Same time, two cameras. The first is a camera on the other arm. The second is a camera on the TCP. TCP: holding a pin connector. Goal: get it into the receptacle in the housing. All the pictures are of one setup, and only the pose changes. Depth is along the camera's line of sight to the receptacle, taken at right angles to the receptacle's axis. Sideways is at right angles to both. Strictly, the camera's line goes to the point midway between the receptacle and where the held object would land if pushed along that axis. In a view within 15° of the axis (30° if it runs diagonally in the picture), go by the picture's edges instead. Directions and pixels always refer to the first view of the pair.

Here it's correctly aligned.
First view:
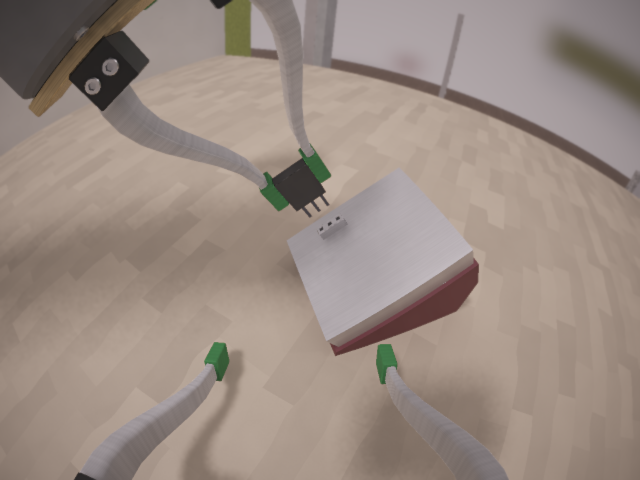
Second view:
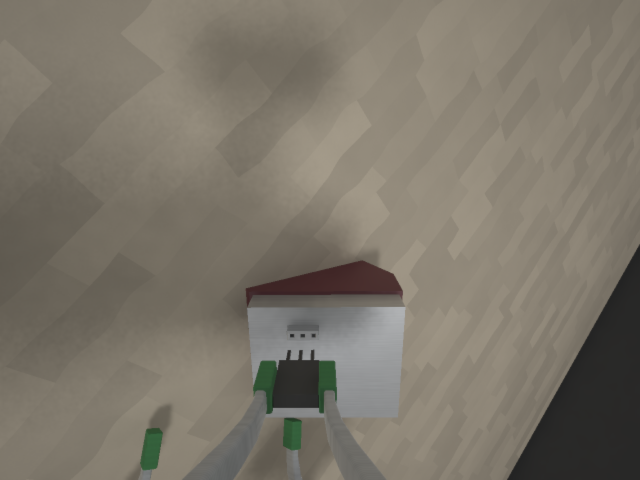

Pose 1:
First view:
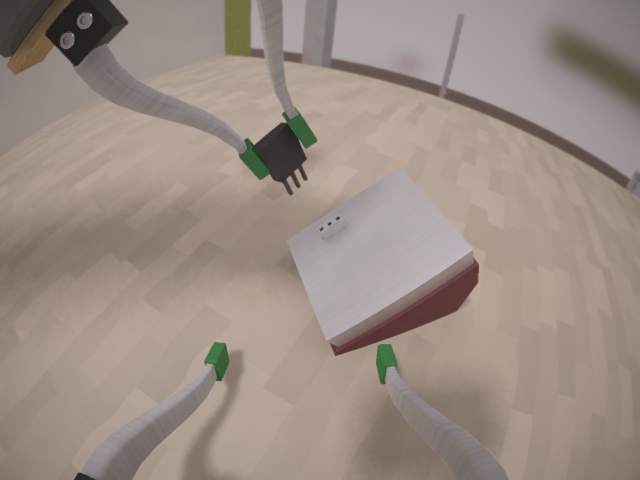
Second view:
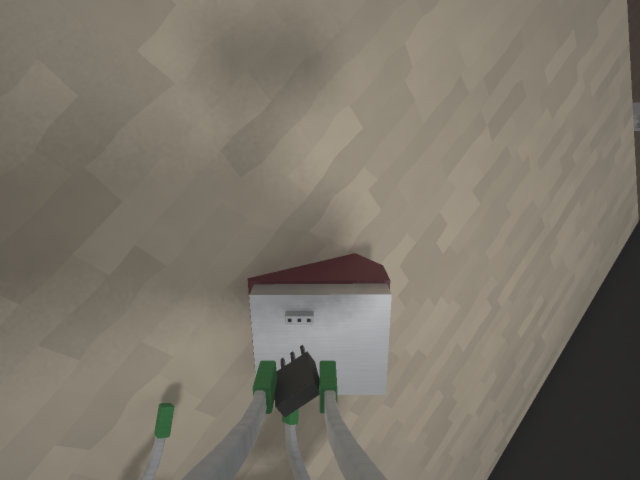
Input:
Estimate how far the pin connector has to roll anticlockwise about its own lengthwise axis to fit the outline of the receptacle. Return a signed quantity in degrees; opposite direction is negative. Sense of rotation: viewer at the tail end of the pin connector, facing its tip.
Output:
-31
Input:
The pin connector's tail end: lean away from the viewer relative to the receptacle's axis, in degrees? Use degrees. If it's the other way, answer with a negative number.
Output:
2
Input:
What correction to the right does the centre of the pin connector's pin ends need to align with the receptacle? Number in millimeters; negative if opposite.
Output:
0.6
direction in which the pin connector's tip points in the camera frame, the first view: [0.31, 0.61, 0.73]
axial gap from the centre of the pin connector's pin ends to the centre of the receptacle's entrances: 29.8 mm

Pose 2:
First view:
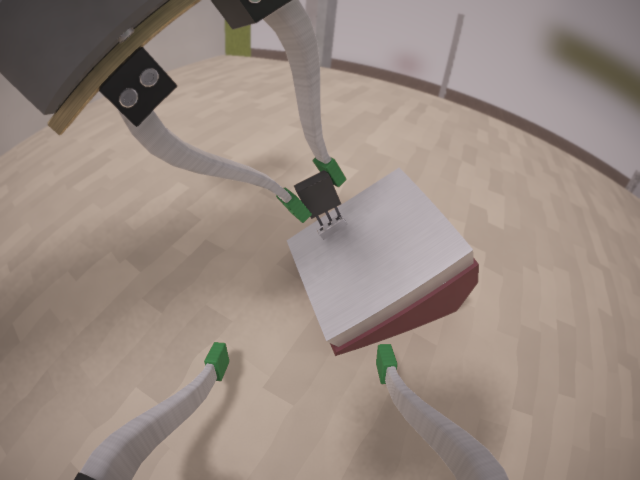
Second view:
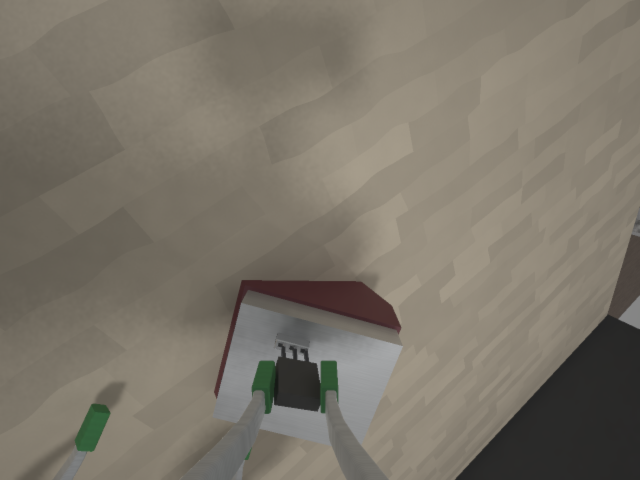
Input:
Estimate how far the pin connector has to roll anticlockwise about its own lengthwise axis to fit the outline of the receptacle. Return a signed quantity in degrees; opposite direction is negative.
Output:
1
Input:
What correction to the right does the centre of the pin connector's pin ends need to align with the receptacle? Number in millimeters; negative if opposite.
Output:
-1.4
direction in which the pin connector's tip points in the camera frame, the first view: [0.32, 0.56, 0.77]
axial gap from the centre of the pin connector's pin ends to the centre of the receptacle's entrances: 1.0 mm
